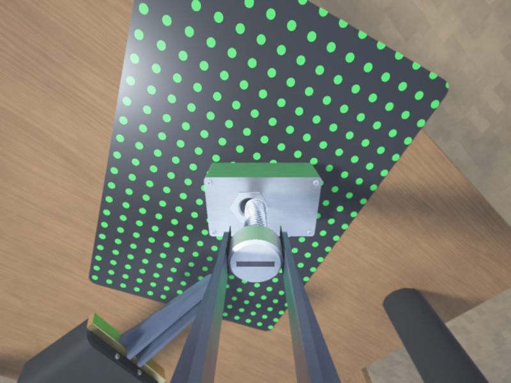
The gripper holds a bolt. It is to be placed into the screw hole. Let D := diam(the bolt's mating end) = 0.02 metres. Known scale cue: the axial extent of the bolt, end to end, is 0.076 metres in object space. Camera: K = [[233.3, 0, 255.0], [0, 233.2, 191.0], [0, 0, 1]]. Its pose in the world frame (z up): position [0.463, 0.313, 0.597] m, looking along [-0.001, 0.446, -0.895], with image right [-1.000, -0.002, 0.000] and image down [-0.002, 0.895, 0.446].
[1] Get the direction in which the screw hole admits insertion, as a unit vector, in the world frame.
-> [0.00, 0.00, -1.00]
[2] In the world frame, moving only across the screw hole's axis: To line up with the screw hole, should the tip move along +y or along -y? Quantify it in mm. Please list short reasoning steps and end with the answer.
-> Move right ≈ -5.8 mm, along [-1.00, 0.02, 0.00]
Move to the far side ≈ 11.4 mm, along [0.02, 1.00, 0.00]
y: -5.8 × 0.02 + 11.4 × 1.0 = 11.3 mm
Answer: 11.3 mm +y
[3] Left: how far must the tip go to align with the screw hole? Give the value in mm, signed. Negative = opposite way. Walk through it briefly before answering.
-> Tip at x=255, y=207, screw hole at x=249, y=208
Gap along the axis ≈ 17.6 mm
Pushed straight in, it lands at x=255, y=198
Its miss has a component of 5.5 px right
Scale that way ≈ 0.96 px/mm
Offset = 5.5 / 0.96 = 5.7 mm
Answer: 5.7
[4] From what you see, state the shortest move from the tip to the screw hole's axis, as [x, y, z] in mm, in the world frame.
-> [6.0, 11.3, 0.0]
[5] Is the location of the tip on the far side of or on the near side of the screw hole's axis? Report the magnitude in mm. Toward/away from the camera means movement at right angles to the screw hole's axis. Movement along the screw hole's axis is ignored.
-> 11.4 mm to the near side
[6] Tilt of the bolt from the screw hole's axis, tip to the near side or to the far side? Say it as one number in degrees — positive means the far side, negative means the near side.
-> 0
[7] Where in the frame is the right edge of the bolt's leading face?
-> x=264, y=207
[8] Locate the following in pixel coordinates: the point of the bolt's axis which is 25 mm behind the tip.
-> x=255, y=221
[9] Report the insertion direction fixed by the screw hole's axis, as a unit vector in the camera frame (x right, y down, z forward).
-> [0.00, -0.45, 0.89]
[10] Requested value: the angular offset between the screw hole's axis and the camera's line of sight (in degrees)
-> 31
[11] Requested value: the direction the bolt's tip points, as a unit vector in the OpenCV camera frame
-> [0.00, -0.45, 0.89]
